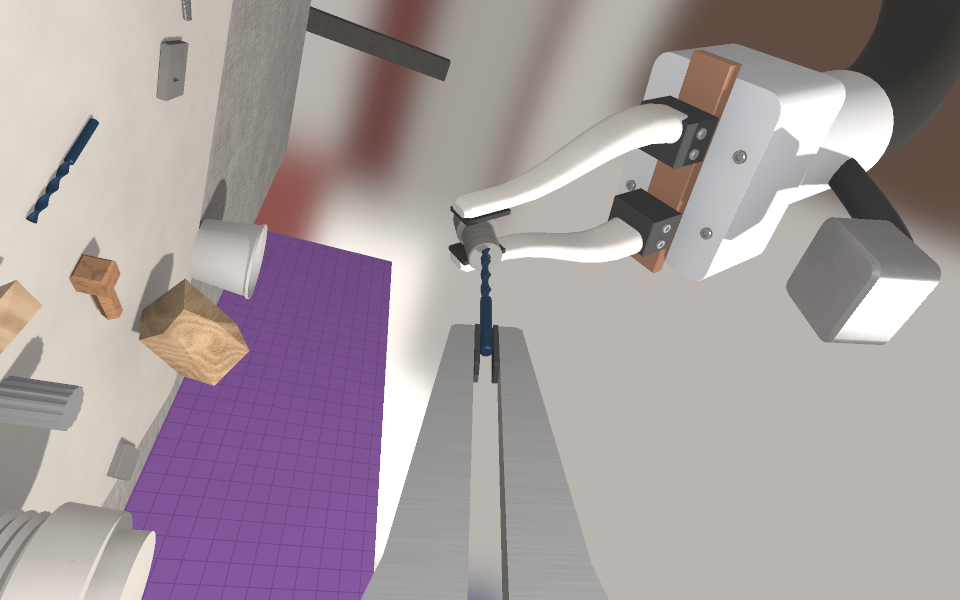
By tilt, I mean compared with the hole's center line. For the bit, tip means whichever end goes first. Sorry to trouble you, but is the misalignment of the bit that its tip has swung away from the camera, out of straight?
Yes
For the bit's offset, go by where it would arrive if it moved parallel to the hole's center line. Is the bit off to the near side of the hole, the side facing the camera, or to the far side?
near
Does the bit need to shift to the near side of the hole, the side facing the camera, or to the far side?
far
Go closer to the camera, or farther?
Farther.
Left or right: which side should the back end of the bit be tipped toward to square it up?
Right
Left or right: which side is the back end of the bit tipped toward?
Left
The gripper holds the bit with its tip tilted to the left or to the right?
The tip is tilted to the right.
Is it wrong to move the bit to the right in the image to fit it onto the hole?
Yes
